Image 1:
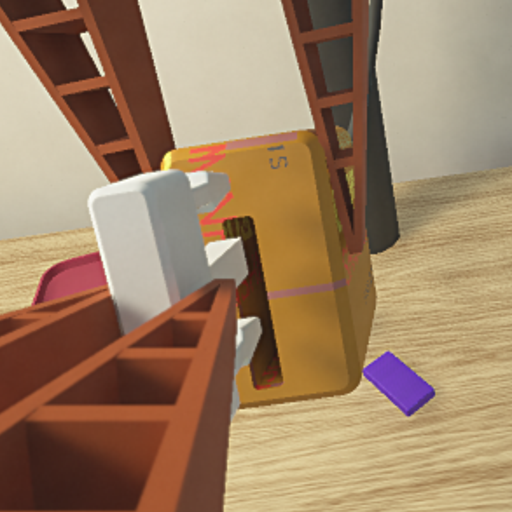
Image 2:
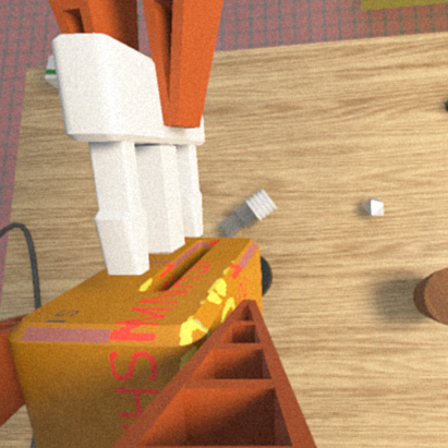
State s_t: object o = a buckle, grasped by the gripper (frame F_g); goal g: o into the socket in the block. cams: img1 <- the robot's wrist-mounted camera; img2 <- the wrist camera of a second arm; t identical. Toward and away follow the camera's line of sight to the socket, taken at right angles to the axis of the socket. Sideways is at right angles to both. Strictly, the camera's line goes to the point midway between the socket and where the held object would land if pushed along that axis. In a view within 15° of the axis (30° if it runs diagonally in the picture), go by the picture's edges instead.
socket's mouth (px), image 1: (253, 304)
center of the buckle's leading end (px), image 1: (230, 257)
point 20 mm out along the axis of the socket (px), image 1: (222, 340)
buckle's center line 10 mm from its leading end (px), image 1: (213, 273)
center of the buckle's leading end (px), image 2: (164, 249)
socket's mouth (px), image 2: (186, 260)
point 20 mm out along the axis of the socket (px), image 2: (177, 179)
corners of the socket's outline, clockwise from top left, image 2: (134, 291), (198, 239), (220, 239), (167, 291)
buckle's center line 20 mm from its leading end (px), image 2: (154, 153)
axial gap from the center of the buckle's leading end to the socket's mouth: 7 mm
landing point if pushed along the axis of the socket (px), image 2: (168, 278)
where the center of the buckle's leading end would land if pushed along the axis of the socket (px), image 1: (240, 249)
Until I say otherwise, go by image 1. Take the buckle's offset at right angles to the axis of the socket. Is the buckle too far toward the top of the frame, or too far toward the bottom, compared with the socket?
Too far toward the top
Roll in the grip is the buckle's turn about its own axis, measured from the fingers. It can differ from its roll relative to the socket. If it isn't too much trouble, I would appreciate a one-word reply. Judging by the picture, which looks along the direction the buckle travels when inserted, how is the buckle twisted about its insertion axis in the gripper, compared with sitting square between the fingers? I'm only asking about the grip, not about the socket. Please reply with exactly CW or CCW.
CCW
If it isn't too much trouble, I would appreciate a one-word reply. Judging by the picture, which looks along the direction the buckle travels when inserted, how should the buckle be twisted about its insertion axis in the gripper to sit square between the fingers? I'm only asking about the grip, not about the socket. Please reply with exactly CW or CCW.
CW
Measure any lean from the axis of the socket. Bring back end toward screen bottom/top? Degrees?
Toward screen top, 3°
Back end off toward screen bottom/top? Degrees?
Toward screen bottom, 3°
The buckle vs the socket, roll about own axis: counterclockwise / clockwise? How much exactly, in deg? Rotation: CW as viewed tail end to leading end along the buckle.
1° counterclockwise
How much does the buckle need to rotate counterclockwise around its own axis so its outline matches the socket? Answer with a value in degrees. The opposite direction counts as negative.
-1
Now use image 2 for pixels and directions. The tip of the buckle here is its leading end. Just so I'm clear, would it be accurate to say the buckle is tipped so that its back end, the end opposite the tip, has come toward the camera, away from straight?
No
